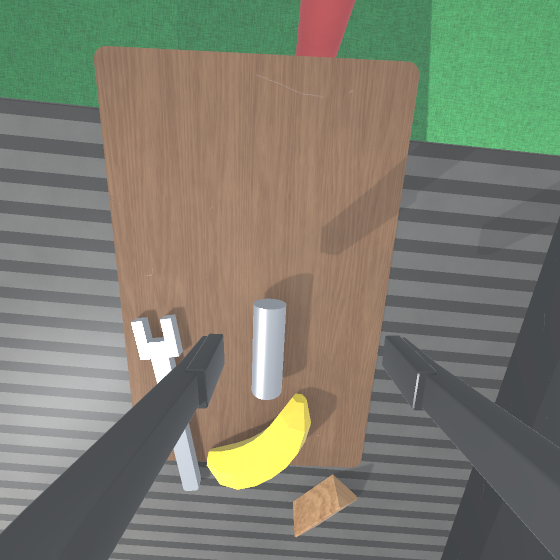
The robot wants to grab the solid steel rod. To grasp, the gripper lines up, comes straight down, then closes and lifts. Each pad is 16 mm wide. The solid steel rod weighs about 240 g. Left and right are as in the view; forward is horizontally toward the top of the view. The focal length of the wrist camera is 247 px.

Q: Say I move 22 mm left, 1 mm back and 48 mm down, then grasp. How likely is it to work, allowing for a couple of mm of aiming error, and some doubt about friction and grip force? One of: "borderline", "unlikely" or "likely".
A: likely

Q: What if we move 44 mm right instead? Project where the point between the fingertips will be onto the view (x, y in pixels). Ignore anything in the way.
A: (385, 350)

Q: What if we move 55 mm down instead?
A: (297, 313)

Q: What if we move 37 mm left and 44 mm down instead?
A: (246, 318)

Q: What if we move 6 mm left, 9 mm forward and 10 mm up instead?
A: (294, 343)
